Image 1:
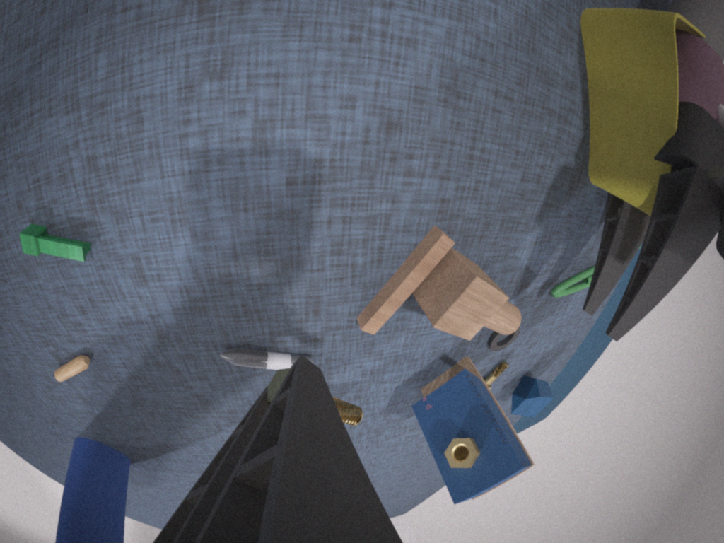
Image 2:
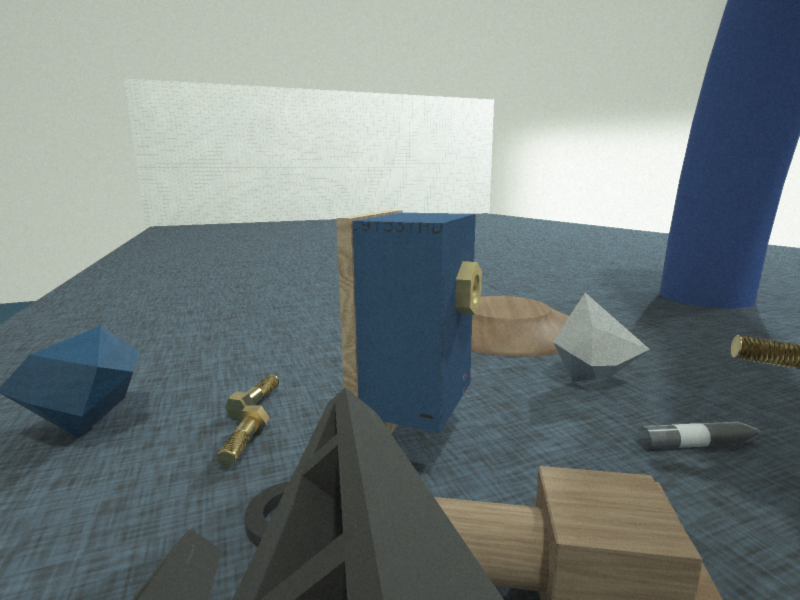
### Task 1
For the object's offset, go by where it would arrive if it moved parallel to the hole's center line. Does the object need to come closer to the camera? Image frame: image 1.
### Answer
Yes.

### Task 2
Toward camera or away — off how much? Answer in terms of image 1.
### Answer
9 mm away from the camera.

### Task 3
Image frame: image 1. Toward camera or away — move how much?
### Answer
9 mm toward the camera.

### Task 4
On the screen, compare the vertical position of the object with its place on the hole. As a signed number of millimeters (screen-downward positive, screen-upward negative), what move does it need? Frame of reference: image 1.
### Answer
+9 mm

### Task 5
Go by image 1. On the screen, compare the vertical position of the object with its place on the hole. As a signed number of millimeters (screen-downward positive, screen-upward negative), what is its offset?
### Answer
-9 mm

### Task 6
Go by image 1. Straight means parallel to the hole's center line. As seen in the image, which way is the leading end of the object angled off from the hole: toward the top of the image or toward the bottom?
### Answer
bottom

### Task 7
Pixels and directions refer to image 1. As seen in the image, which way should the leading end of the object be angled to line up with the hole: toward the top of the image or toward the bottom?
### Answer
top

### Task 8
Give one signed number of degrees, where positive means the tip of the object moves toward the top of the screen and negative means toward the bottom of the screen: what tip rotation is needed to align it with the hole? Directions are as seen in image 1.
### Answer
2

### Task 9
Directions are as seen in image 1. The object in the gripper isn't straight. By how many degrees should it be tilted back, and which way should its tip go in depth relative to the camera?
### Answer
4°, tip away from the camera
